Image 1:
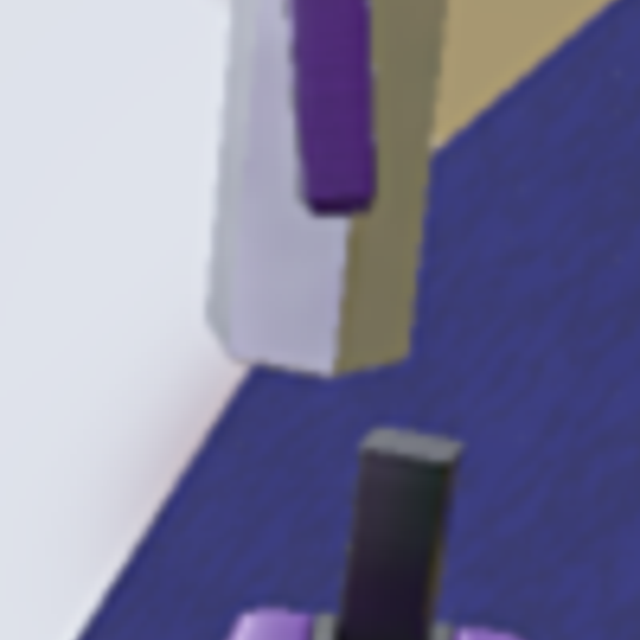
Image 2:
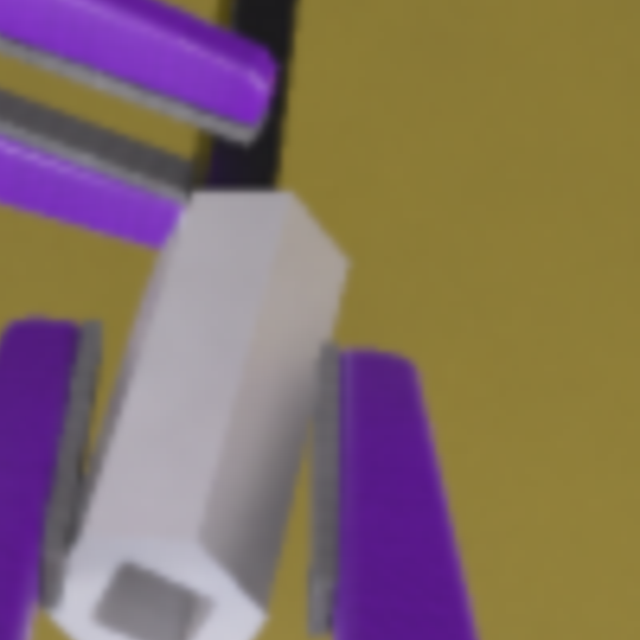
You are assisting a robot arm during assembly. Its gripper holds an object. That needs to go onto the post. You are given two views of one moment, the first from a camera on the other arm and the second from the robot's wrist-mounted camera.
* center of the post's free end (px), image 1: [412, 444]
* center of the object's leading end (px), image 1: [304, 343]
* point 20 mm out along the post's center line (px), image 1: [452, 165]
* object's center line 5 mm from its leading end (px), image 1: [311, 275]
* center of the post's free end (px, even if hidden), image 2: [220, 281]
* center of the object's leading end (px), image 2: [252, 256]
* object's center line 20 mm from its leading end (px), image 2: [202, 433]
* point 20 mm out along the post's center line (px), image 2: [195, 462]
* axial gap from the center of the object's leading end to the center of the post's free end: 5.9 mm
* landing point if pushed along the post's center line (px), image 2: [258, 207]
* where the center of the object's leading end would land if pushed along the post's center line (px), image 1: [294, 422]
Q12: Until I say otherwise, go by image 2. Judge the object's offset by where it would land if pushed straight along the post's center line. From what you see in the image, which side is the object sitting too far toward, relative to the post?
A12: The right
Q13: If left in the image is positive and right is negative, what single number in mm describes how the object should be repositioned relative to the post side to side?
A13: +2.3 mm
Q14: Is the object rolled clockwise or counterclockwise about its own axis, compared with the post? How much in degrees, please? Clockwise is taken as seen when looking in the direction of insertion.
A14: 1 deg clockwise
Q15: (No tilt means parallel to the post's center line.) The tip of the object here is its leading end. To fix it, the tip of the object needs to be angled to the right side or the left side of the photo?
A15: It needs to be angled to the left side.
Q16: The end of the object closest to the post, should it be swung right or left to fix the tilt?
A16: It should be swung left.
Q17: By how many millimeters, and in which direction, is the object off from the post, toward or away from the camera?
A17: 8.3 mm toward the camera
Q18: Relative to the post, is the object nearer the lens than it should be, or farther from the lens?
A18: Nearer
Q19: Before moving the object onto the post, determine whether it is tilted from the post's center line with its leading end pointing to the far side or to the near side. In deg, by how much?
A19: 2 deg to the far side
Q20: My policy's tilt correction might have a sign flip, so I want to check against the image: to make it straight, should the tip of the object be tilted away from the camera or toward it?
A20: The tip should be tilted toward the camera.
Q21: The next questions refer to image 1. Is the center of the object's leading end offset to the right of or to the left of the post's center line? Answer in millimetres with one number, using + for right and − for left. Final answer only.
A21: -8.5
